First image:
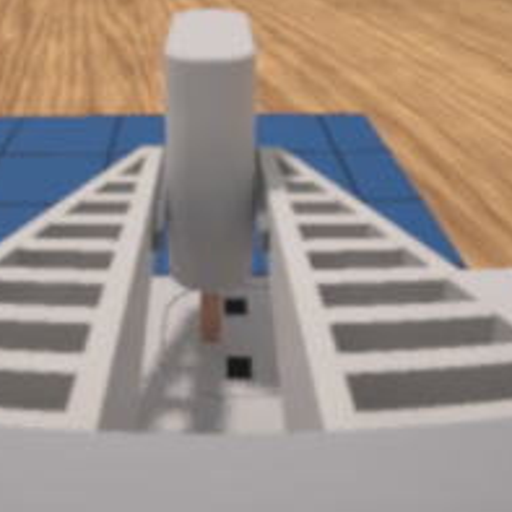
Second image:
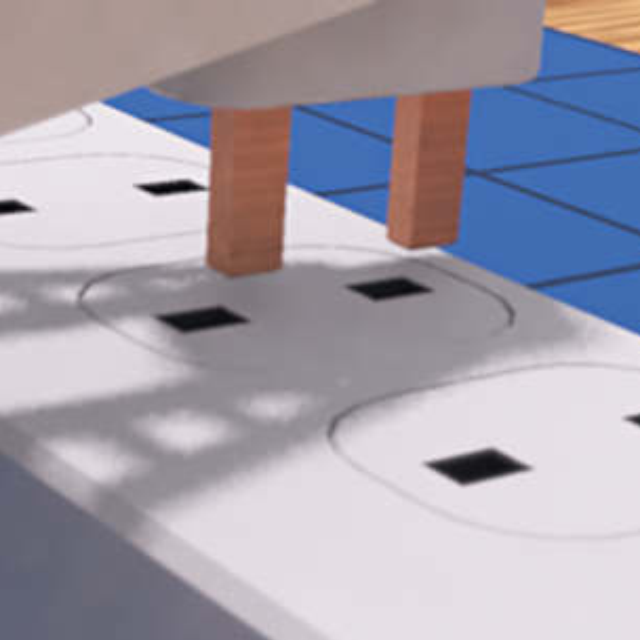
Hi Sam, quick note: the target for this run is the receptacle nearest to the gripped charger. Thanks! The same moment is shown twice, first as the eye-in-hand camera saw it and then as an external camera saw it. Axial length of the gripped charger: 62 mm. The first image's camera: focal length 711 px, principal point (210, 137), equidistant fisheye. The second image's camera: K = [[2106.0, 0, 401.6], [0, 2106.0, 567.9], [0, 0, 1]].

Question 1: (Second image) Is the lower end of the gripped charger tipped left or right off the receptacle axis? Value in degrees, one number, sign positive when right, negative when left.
0
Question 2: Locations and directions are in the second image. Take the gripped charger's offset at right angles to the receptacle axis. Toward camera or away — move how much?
10 mm toward the camera.
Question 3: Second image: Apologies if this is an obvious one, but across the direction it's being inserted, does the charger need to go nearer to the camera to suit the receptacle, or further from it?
nearer
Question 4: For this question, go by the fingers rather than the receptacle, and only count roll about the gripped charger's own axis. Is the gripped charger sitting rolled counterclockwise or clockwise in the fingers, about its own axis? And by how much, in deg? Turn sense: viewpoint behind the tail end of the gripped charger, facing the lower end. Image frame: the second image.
0°
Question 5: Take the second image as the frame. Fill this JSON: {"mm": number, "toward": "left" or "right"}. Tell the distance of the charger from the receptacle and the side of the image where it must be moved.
{"mm": 3, "toward": "left"}
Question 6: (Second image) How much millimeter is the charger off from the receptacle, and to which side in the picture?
3 mm to the right
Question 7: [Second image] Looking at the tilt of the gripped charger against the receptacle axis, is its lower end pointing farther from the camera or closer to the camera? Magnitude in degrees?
0°
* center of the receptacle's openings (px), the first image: (237, 335)
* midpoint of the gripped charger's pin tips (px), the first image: (210, 306)
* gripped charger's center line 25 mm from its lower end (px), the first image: (210, 207)
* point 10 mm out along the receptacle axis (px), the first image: (238, 297)
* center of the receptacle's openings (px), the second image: (299, 303)
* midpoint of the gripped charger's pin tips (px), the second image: (335, 257)
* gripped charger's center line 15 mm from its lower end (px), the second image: (345, 106)
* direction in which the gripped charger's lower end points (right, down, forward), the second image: [-0.08, 0.90, 0.42]
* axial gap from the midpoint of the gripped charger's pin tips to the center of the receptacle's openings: 2 mm
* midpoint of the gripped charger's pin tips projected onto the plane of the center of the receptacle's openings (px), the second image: (334, 275)
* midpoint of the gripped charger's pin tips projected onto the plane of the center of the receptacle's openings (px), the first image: (210, 313)
